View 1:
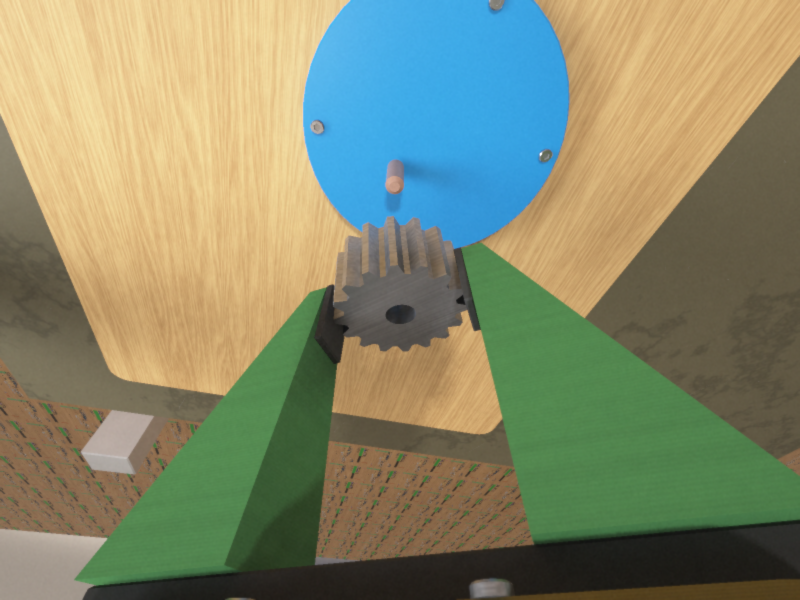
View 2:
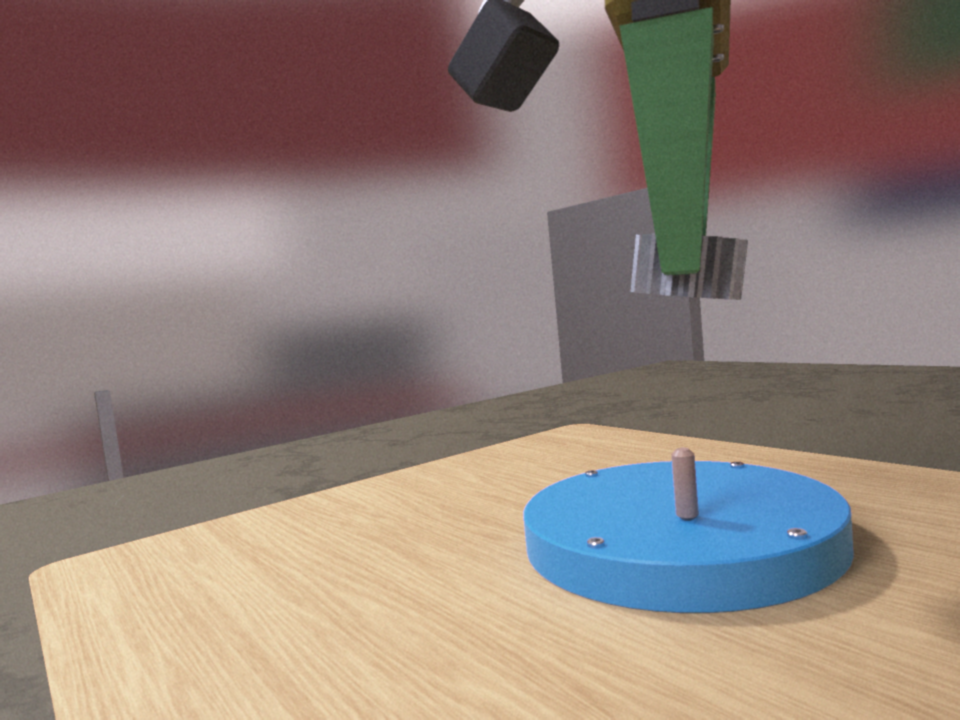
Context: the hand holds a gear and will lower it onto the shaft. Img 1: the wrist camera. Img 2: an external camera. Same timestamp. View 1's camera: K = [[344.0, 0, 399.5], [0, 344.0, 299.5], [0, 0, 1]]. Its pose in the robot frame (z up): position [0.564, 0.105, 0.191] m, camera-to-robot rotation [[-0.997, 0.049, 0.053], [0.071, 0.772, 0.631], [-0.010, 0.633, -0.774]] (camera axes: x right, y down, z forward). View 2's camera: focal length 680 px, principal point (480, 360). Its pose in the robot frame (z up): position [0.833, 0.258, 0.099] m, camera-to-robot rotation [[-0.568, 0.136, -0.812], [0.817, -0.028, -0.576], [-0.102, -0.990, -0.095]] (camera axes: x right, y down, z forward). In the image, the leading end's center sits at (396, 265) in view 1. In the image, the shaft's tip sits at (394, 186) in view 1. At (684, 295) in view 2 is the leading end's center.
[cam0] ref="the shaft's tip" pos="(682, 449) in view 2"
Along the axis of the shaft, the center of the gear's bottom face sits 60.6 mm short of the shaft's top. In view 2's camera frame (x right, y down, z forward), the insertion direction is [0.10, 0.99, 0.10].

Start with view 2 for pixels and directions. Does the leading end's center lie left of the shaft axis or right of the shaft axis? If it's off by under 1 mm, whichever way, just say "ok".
Right

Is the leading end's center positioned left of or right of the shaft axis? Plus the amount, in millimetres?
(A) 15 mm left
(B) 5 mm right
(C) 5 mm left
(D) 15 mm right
B

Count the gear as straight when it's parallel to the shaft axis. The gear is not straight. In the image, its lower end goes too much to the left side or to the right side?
left

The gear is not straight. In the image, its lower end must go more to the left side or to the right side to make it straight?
right
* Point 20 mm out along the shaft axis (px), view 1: (393, 204)
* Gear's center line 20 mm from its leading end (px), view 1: (400, 309)
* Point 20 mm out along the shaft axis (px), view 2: (678, 399)
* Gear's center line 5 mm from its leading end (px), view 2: (686, 282)
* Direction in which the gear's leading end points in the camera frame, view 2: [-0.07, 0.99, 0.14]
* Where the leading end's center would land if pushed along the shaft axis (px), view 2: (696, 448)
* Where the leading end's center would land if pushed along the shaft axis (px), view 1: (398, 196)

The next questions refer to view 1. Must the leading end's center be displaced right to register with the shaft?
No

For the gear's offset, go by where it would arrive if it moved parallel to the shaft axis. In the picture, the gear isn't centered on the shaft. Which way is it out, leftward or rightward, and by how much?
Rightward, 2 mm

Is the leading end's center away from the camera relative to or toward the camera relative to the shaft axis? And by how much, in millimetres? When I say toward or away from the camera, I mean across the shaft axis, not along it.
Away, 5 mm

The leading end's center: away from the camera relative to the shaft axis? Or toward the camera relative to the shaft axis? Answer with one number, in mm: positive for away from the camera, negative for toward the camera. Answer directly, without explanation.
+5
